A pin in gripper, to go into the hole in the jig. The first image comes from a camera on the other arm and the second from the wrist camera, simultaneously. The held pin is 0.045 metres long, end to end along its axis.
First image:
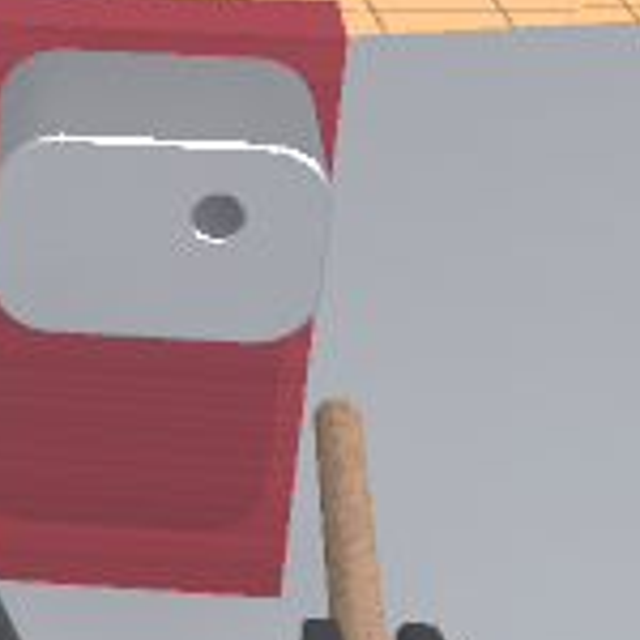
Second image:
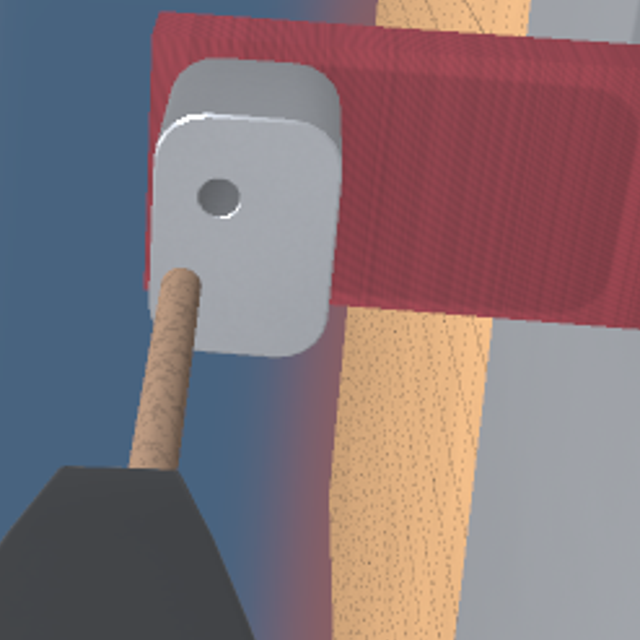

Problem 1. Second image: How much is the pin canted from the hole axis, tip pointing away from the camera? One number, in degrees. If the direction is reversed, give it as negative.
-3
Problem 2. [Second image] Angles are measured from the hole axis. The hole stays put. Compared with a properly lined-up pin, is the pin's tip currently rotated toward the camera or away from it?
The tip is rotated 3° toward the camera.
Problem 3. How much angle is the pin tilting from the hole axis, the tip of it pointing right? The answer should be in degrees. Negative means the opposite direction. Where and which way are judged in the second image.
-1
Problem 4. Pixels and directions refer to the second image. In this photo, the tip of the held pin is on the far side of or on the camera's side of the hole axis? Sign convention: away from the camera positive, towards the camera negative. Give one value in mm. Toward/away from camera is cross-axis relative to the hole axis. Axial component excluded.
-8.1
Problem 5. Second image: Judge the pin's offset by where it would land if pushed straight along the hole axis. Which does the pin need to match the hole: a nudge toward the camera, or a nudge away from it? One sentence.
It needs a nudge away from the camera.
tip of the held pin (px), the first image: (337, 417)
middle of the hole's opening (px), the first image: (218, 217)
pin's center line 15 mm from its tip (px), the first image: (347, 520)
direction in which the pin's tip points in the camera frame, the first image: [0.15, -0.46, 0.87]
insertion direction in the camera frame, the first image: [0.10, -0.46, 0.88]
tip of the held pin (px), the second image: (181, 284)
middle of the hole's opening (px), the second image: (219, 198)
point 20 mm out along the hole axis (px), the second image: (207, 271)
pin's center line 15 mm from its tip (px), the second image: (168, 368)
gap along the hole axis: 38.5 mm
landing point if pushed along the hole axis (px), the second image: (208, 139)
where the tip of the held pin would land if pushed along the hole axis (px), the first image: (299, 207)
